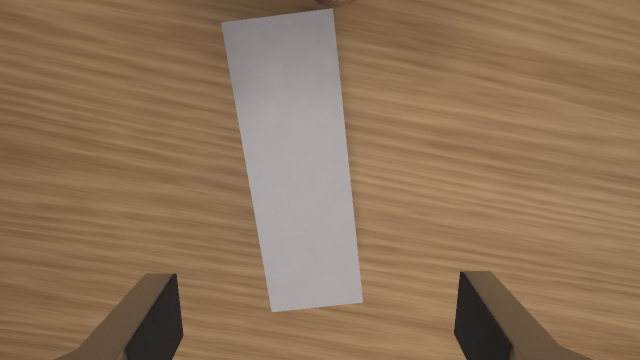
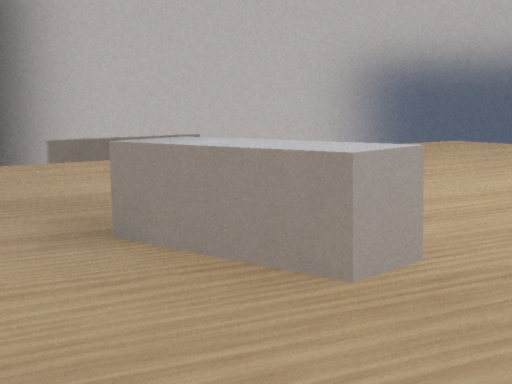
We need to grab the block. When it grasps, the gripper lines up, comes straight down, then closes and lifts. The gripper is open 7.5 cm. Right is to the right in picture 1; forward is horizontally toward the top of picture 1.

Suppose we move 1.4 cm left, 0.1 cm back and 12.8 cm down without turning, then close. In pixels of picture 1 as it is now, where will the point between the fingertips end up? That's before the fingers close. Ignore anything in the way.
[293, 177]

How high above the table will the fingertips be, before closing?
5.9 cm

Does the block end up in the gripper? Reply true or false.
false
